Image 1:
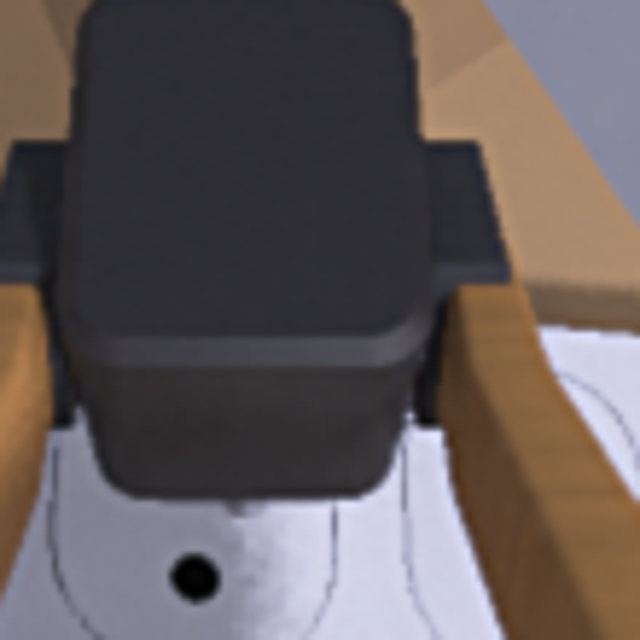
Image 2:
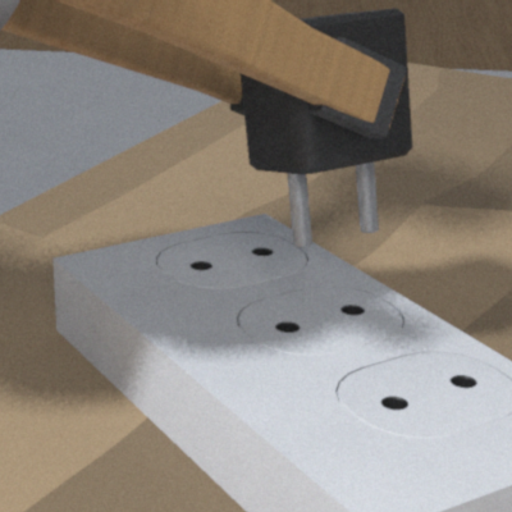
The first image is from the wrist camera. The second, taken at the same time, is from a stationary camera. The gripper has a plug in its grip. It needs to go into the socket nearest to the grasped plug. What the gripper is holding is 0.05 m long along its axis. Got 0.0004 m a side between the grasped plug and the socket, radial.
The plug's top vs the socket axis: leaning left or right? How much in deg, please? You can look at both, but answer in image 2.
9 deg left
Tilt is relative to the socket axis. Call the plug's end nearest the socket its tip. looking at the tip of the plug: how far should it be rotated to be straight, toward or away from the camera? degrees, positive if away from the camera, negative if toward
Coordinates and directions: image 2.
+12°
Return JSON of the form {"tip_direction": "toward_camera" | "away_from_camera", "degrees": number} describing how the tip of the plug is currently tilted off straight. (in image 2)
{"tip_direction": "toward_camera", "degrees": 12}
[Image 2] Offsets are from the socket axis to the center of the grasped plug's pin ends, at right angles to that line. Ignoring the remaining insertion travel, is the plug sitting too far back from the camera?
Yes.
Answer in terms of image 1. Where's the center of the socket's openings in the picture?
(196, 496)
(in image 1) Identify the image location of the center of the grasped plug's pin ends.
(245, 409)
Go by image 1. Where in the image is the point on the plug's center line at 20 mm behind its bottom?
(245, 326)
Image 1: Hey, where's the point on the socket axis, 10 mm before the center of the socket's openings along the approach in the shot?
(217, 467)
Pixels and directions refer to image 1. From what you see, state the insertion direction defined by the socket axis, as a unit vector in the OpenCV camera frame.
[-0.25, 0.53, 0.81]
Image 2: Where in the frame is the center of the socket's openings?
(320, 318)
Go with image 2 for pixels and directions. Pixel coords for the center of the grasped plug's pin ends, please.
(337, 239)
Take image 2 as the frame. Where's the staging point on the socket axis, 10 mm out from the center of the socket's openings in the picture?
(323, 280)
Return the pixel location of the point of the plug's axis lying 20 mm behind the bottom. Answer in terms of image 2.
(330, 152)
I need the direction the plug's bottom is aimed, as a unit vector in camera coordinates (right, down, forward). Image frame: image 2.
[0.11, 0.95, 0.29]
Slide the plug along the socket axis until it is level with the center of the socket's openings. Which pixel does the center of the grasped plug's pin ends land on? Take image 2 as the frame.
(331, 316)
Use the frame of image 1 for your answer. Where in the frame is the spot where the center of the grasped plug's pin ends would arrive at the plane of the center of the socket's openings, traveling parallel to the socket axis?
(200, 471)
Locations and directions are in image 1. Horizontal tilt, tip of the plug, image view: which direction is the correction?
Left
